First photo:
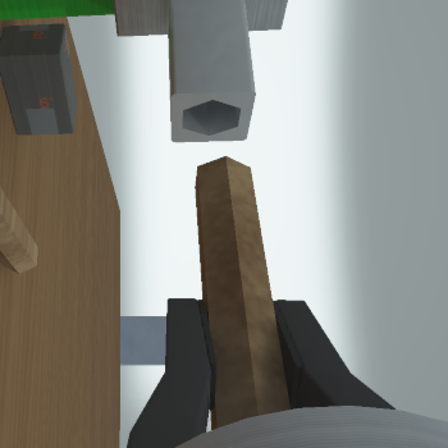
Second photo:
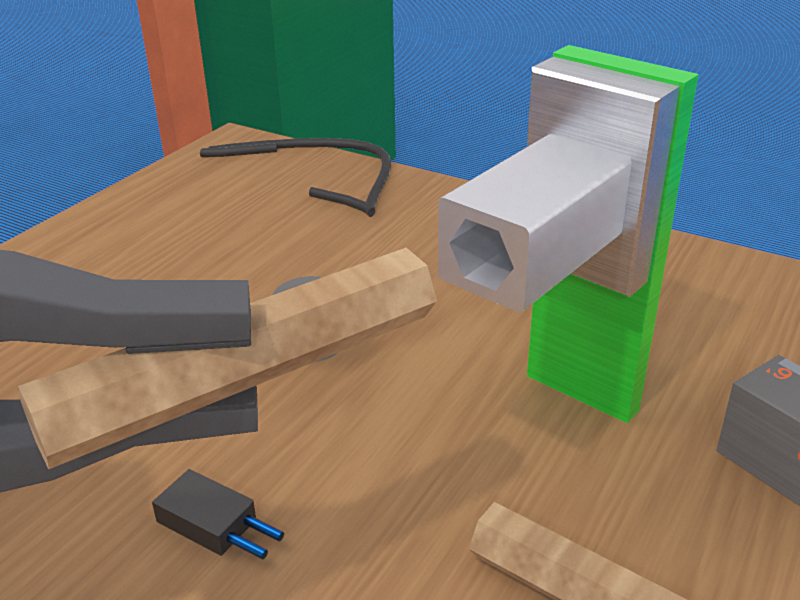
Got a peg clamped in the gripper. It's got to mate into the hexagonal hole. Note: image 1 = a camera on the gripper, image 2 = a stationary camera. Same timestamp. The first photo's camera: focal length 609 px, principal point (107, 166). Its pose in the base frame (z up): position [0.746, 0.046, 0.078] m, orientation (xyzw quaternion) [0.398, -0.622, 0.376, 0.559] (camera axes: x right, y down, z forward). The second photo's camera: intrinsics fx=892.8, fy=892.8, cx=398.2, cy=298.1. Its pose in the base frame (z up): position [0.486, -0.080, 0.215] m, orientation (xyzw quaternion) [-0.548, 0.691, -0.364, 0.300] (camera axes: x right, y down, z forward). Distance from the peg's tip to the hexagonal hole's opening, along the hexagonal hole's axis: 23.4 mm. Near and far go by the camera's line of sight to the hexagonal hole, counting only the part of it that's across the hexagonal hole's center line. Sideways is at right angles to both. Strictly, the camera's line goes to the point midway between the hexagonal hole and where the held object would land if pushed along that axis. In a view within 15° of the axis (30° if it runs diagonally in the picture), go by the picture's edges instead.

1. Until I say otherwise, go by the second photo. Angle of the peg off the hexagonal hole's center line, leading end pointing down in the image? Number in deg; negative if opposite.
11
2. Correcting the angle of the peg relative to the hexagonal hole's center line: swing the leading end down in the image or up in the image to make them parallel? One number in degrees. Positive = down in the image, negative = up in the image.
-11
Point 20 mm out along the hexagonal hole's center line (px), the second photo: (433, 287)
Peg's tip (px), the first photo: (222, 177)
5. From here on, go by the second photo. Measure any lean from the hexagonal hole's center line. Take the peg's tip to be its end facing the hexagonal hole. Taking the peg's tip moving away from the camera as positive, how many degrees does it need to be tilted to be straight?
11°
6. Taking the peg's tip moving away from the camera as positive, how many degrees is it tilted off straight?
-11°
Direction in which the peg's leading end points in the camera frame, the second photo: [0.83, -0.32, 0.45]
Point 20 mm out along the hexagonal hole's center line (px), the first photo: (214, 172)
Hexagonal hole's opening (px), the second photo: (480, 255)
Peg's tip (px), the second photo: (415, 282)
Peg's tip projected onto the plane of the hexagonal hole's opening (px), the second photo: (471, 245)
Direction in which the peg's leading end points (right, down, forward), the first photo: [0.05, -0.70, 0.71]
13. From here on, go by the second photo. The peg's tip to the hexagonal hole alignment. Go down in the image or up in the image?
Down
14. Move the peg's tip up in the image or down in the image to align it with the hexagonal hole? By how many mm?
3.5 mm down
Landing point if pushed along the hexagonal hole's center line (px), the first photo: (217, 113)
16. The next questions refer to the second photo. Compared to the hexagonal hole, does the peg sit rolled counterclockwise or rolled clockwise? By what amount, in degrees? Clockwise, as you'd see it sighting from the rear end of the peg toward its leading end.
4° clockwise
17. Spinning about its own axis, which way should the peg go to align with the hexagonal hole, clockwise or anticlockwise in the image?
It should go anticlockwise.
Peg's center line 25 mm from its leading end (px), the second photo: (328, 315)
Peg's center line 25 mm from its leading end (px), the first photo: (229, 242)
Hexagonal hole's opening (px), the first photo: (210, 118)
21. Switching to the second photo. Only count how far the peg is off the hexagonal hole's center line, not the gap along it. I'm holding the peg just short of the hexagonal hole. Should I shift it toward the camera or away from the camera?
I should shift it toward the camera.
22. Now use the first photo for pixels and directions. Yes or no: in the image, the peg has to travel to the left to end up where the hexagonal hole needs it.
Yes
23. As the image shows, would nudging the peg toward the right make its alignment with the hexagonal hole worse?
Yes
